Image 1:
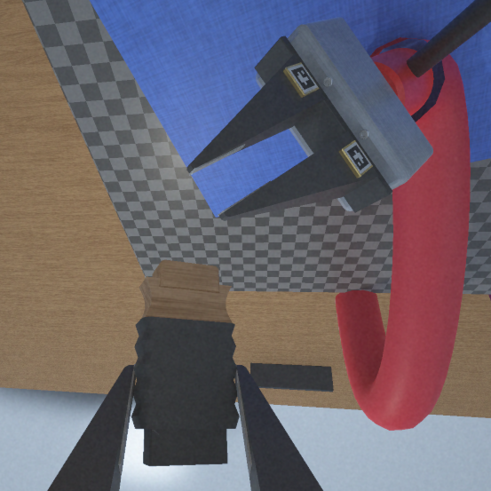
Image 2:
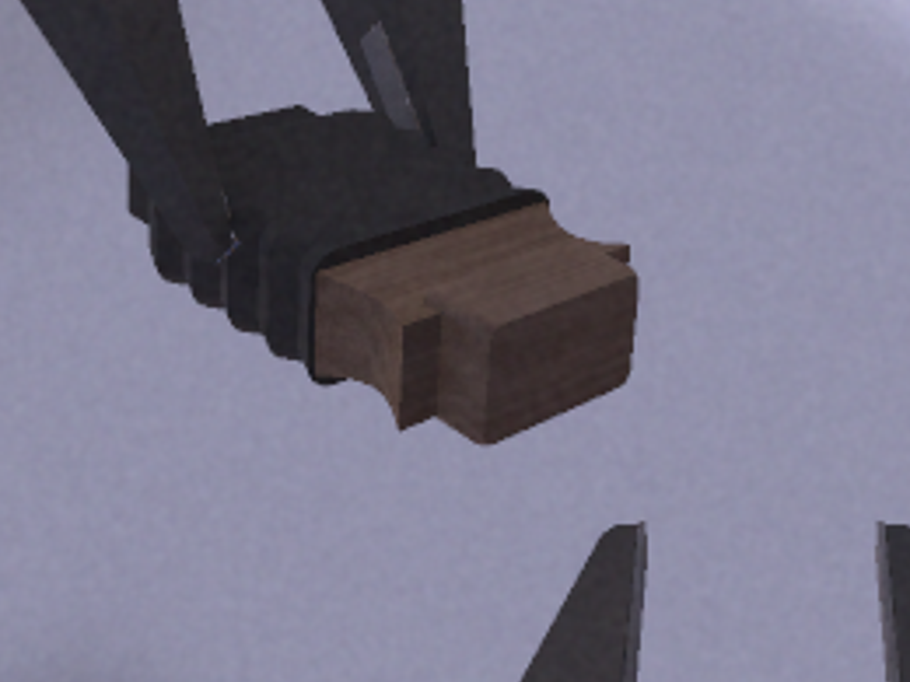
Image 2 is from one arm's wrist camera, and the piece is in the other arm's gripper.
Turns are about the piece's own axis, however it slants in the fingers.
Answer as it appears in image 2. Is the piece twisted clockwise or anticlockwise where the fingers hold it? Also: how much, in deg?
Anticlockwise, 18.2 deg
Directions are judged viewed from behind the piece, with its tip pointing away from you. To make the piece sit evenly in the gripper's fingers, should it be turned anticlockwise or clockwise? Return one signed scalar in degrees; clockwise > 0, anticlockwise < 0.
-18.2
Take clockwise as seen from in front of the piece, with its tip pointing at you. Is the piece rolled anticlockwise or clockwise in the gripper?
Anticlockwise
